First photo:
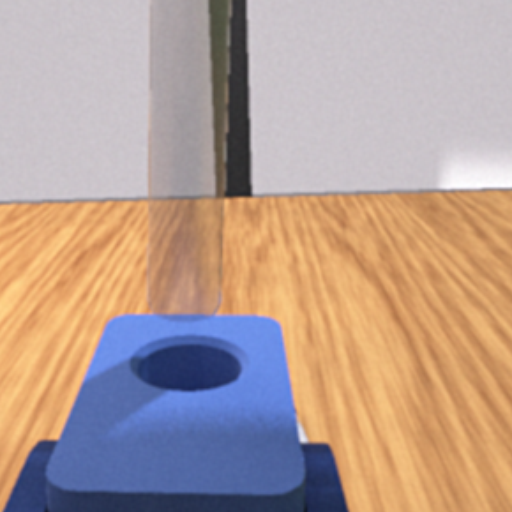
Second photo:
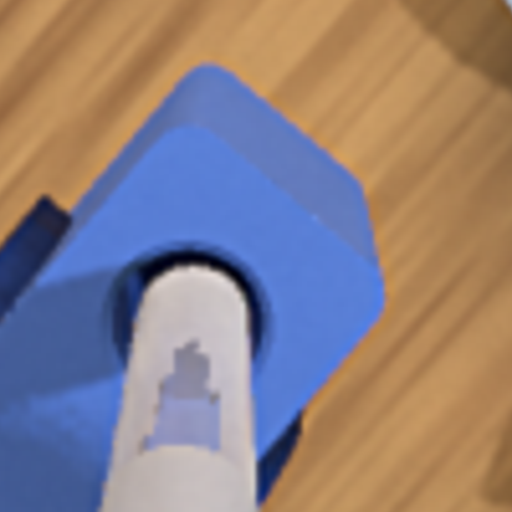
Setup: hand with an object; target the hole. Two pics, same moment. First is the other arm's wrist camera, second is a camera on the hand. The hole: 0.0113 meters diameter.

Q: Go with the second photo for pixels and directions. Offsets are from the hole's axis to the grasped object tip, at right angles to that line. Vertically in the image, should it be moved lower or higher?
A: Lower

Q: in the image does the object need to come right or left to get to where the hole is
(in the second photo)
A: left

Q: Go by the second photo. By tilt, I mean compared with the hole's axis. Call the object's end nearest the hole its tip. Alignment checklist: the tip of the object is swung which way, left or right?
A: left

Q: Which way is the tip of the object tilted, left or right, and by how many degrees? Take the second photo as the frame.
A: Left, 2 degrees

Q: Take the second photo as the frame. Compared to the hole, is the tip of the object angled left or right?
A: Left.
